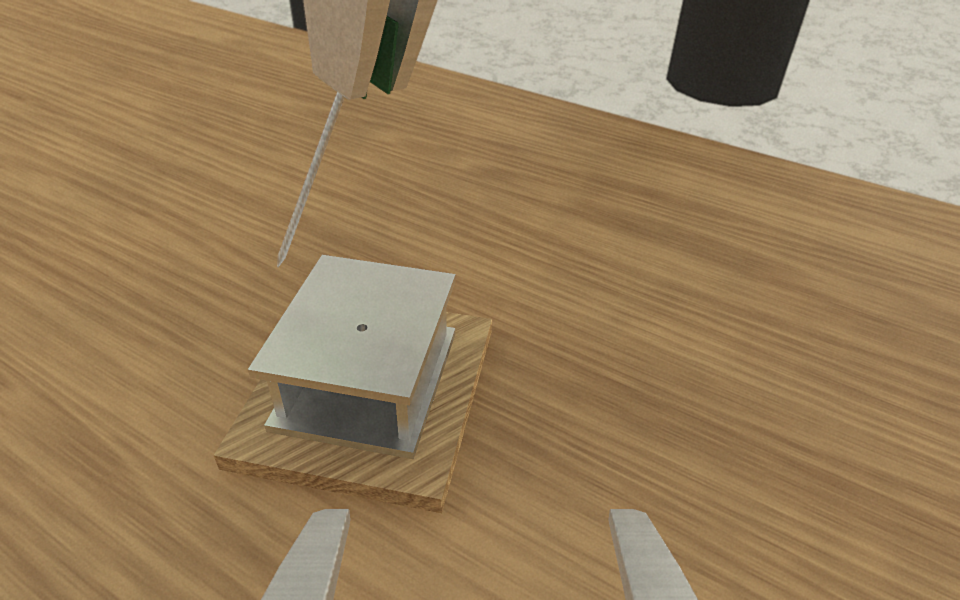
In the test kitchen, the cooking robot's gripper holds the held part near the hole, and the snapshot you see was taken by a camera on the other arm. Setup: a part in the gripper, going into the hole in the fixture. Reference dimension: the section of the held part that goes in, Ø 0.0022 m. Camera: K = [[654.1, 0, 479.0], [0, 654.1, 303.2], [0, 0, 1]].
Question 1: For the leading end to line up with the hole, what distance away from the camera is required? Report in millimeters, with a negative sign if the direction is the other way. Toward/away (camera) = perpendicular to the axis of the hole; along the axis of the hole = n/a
-20.2
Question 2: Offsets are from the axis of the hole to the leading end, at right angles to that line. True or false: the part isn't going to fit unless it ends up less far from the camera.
True
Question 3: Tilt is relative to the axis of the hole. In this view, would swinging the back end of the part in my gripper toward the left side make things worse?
No
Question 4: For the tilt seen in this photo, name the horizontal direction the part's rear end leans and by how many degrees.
Right, 28°
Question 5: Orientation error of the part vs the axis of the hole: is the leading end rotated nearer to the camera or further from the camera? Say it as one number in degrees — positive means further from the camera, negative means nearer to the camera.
-15
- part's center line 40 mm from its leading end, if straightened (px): [248, 133]
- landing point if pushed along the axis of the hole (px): [283, 293]
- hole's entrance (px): [362, 327]
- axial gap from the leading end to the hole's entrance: 9.4 mm
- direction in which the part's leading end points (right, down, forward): [-0.41, 0.87, 0.28]
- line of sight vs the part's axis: 70°
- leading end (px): [277, 267]
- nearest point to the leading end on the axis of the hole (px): [358, 301]
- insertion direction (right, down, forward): [-0.03, 0.76, 0.65]
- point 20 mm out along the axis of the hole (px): [354, 269]
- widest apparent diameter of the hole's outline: 11 px
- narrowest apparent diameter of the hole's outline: 7 px
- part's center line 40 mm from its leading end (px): [327, 131]
